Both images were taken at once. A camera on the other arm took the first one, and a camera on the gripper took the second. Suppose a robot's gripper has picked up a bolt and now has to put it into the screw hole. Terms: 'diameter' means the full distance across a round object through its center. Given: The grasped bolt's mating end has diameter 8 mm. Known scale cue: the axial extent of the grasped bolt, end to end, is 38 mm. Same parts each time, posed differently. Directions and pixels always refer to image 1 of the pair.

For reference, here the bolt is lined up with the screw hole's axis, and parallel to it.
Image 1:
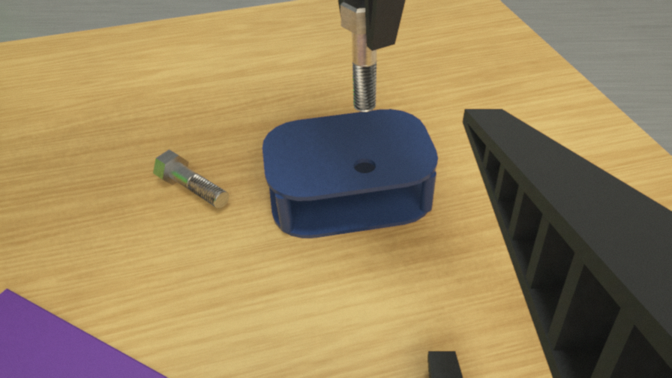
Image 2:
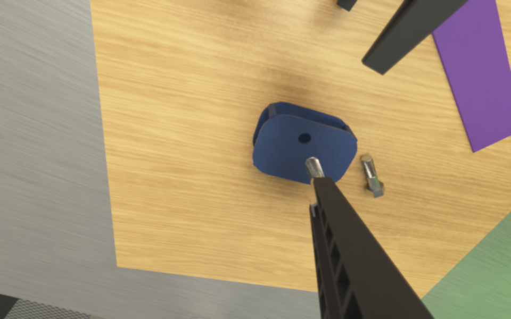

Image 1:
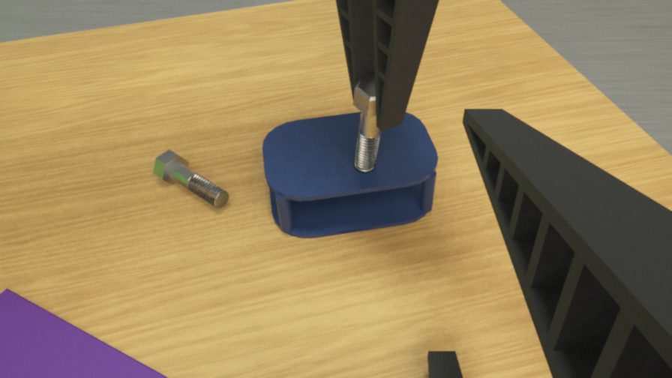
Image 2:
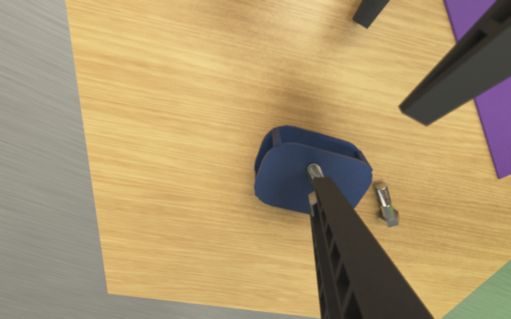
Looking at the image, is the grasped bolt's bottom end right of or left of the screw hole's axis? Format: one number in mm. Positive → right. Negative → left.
-0.1
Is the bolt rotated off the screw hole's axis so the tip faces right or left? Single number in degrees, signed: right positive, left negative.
-6
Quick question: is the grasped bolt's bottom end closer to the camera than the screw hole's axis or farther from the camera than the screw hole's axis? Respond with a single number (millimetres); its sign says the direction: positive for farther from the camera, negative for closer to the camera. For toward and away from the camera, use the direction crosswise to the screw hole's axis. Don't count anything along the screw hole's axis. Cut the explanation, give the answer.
0.0
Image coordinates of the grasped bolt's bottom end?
(364, 164)
